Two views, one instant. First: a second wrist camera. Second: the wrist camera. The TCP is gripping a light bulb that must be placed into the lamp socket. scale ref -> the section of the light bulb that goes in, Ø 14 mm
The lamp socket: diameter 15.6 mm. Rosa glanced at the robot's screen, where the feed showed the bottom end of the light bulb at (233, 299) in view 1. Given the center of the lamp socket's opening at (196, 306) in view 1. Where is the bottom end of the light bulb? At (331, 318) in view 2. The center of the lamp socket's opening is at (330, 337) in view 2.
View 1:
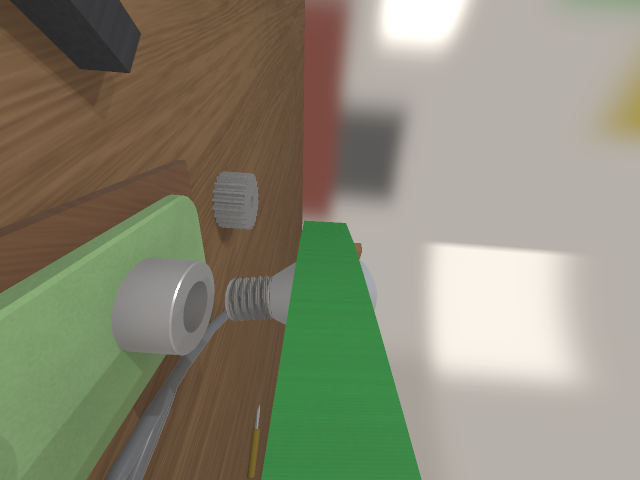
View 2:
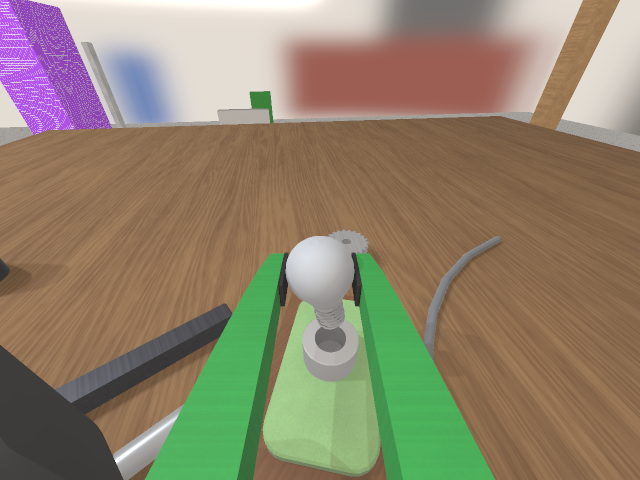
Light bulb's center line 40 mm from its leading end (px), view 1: (358, 292)
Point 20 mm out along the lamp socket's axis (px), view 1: (261, 311)
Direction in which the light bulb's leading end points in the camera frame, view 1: [-0.99, 0.07, 0.08]
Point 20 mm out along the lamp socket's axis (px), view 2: (331, 311)
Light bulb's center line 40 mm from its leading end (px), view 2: (316, 253)
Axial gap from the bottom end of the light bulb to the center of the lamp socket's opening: 10.3 mm
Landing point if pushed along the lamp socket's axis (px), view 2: (330, 330)
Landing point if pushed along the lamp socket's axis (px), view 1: (201, 296)
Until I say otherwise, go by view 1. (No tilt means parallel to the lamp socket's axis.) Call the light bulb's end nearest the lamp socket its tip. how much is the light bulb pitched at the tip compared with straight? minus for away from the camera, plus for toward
-7°
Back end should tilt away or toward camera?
away
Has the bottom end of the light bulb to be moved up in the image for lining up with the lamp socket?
No
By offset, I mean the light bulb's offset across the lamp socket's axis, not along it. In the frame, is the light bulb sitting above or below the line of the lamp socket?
Above
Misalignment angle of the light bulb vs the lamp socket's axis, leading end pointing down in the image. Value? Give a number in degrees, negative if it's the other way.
7
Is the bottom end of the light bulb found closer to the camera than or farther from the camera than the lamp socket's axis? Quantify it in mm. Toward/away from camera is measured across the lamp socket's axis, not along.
Farther, 2.5 mm
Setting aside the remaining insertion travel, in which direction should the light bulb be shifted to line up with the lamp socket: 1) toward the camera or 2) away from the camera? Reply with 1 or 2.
1
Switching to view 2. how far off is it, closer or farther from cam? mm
farther, 3.9 mm
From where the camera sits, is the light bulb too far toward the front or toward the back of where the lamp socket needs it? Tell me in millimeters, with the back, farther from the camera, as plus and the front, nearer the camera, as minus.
+3.9 mm
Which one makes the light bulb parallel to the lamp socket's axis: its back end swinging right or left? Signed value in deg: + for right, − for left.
10
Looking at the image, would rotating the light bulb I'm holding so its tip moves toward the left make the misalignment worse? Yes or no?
No
